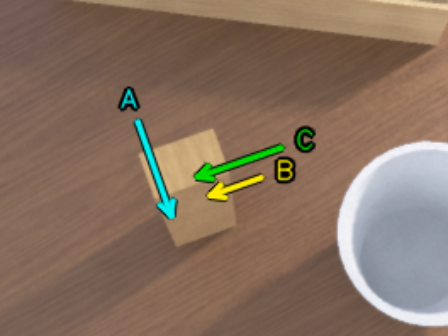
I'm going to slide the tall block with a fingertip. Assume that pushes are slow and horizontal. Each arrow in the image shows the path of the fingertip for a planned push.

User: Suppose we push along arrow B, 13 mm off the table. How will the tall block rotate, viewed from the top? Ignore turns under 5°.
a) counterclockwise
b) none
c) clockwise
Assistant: a
